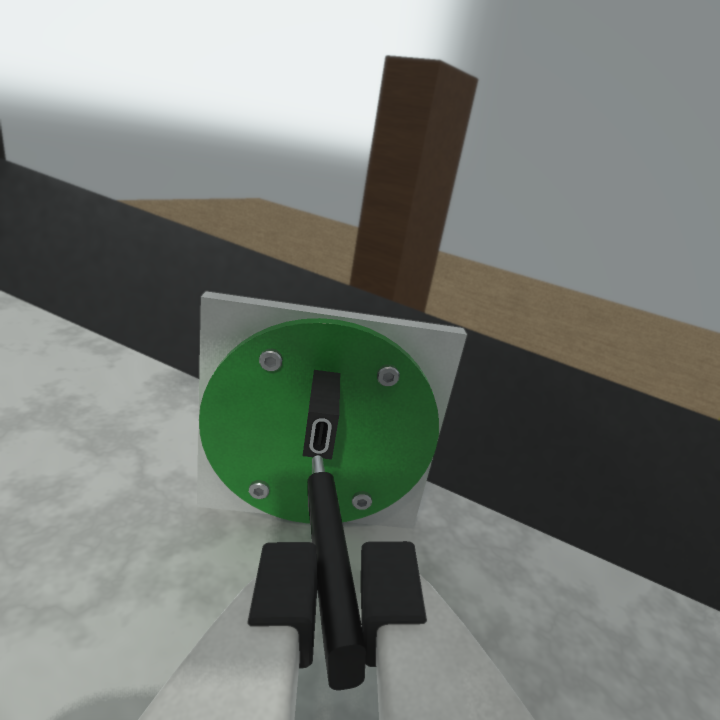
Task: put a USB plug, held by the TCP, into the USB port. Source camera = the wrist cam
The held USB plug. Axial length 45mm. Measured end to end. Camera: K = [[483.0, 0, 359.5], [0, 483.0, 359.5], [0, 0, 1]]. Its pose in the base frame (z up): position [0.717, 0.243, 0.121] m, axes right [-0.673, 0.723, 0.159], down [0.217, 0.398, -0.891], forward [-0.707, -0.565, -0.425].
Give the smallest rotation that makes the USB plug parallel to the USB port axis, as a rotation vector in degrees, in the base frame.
[0, 0, -9]
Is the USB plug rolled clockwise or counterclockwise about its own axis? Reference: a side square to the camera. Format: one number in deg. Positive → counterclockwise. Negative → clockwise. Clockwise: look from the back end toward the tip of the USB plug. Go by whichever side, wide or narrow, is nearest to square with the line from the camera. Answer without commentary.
-5
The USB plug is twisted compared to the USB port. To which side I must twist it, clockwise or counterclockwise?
Clockwise
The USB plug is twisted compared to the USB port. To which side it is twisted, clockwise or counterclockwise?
Counterclockwise
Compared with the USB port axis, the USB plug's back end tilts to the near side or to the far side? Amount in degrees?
0°
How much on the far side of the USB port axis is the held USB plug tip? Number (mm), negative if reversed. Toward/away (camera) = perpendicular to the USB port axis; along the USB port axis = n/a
0.8
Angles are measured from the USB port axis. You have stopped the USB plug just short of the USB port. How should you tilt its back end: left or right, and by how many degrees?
Left, 9°
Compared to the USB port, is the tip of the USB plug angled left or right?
Left.
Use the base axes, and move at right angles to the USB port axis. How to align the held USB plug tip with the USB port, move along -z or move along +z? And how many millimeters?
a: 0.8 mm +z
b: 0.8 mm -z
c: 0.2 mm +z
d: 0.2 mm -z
a
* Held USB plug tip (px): (317, 469)
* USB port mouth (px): (320, 436)
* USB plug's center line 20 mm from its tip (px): (327, 537)
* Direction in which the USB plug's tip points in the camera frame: [-0.17, -0.45, 0.88]
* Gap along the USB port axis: 12.0 mm
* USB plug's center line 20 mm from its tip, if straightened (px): (311, 537)
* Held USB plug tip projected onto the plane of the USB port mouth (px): (320, 438)
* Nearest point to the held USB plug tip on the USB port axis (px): (317, 466)
